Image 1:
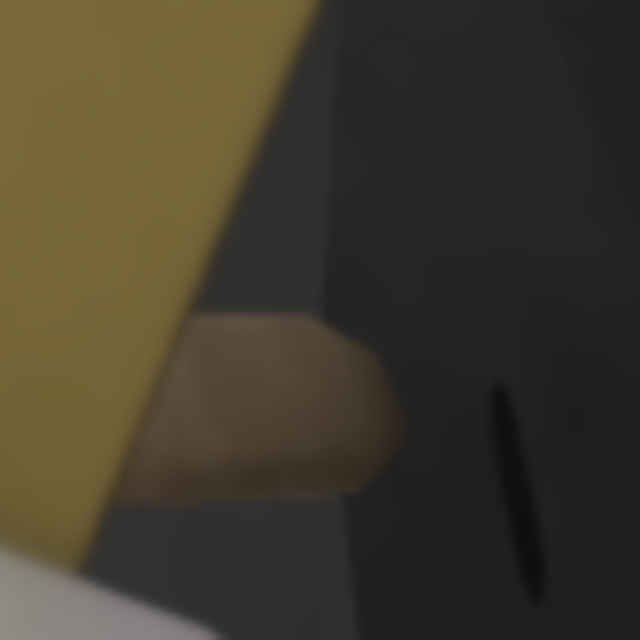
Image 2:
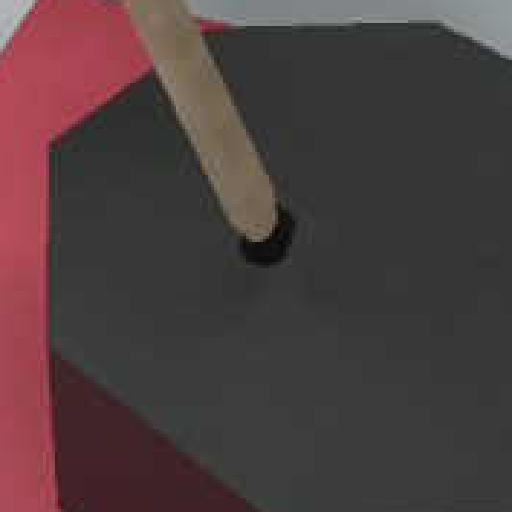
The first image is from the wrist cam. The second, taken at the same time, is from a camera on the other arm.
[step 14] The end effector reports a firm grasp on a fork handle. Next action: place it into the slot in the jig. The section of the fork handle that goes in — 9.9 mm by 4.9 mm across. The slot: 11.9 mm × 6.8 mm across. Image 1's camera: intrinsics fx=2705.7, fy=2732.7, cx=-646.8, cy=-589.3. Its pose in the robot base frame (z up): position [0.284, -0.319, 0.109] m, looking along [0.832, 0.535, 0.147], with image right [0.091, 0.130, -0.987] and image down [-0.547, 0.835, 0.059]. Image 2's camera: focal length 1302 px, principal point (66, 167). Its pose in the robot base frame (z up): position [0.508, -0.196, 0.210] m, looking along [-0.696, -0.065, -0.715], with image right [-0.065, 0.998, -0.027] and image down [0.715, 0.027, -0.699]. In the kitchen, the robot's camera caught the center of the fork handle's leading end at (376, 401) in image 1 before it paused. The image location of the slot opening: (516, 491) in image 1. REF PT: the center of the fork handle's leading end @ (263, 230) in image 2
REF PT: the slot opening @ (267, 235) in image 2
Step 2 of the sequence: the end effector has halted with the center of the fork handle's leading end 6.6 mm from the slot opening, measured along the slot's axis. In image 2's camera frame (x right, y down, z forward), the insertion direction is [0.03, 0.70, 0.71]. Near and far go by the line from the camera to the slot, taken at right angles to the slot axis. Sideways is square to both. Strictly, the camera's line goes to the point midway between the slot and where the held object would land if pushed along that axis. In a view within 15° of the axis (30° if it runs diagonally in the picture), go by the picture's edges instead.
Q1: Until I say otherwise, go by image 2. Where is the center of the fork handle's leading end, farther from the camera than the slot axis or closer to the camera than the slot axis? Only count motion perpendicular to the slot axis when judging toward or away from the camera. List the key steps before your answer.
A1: Image 2: leading end at (263, 230), slot at (267, 235)
Image 1: leading end at (376, 401), slot at (516, 491)
Let g be the gap along the axis, d the offset away from image 2's camera, and s the offset to the right in image 2
s ≈ -0.7 mm
In image 2 it looks 0.6 mm out along the axis: 0.67 g + 0.75 d = 0.6
In image 1 it looks 6.9 mm out along the axis: 0.98 g - 0.1 d + 0.19 s = 6.9
Solving: g = 6.7 mm, d = -5.1 mm
Answer: Closer

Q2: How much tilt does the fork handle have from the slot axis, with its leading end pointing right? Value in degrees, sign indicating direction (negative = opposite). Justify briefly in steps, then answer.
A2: Leading end at (263, 230)
30 mm back along its center line: (172, 38)
If it were straight, that would be at (284, 64)
The difference has a component of 117.6 px left
At about 8.1 px/mm, that's 117.6 / 8.1 = 14.5 mm
Its tail end leans asin(14.5 / 30) = 29° that way, so its leading end points right
Answer: +29

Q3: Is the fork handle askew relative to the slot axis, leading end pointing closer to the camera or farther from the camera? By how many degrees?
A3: Closer, 19°
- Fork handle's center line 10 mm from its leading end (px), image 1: (243, 405)
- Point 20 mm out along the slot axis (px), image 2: (280, 134)
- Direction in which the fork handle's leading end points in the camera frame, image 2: [0.44, 0.84, 0.32]
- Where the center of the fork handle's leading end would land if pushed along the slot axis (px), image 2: (259, 261)
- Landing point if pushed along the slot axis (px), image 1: (496, 400)

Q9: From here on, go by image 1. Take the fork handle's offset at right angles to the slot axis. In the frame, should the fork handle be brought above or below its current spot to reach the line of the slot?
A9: Below

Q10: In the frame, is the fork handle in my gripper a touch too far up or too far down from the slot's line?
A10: up
